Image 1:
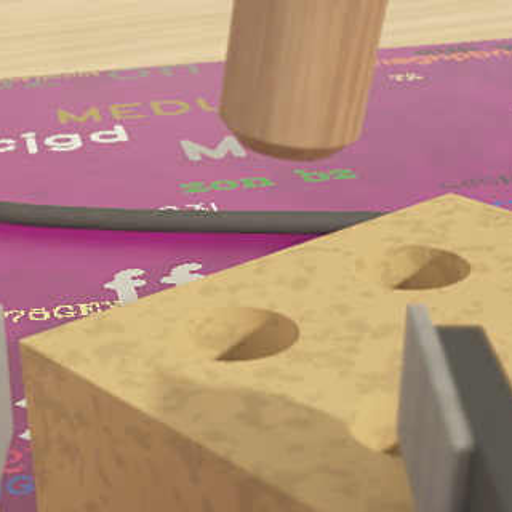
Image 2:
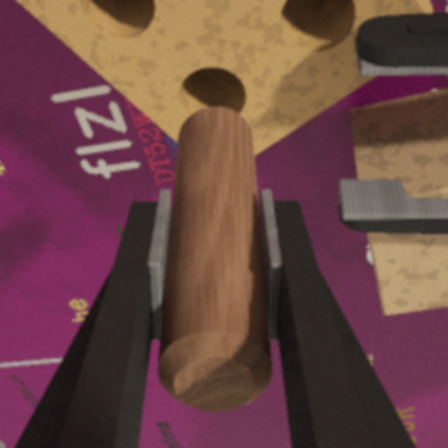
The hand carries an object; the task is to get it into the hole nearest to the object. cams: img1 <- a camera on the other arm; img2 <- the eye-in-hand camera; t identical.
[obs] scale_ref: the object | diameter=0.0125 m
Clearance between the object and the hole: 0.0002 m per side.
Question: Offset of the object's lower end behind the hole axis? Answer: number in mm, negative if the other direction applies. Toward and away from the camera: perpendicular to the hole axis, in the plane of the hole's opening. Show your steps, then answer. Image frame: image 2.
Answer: Image 2: tip at (215, 135), hole at (212, 96)
Image 1: tip at (285, 142), hole at (232, 332)
Let g be the gap along the axis, d the offset away from image 2's camera, and s the offset to the right in image 2
s ≈ 1.1 mm
In image 2 it looks 6.3 mm out along the axis: 0.56 g + 0.83 d - 0.01 s = 6.3
In image 1 it looks 16.5 mm out along the axis: 0.91 g + 0.05 d - 0.41 s = 16.5
Solving: g = 18.9 mm, d = -5.2 mm
So: -5.2
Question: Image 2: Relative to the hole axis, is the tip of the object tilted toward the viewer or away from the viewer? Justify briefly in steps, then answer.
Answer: If it were straight, the object would be seen about 37° from end-on
It's seen about 28° from end-on
Its rear end leans 37 - 28 = 9° toward the viewer, so its tip points away from the viewer
So: away
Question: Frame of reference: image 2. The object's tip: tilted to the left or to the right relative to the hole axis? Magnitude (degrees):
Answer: 2 degrees left
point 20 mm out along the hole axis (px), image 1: (229, 125)
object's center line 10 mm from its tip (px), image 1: (305, 26)
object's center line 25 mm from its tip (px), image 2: (215, 219)
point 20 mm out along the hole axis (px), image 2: (206, 163)
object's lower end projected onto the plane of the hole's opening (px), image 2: (220, 74)
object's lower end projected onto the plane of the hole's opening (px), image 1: (285, 338)
